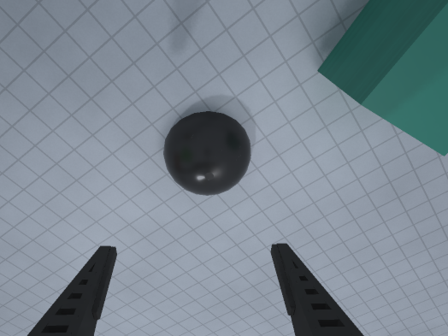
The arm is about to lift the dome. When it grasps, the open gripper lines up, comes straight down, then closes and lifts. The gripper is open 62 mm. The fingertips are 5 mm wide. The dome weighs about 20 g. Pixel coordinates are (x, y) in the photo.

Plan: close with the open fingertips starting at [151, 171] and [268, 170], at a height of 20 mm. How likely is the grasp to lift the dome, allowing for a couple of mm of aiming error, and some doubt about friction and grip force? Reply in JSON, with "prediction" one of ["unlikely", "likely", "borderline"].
{"prediction": "unlikely"}
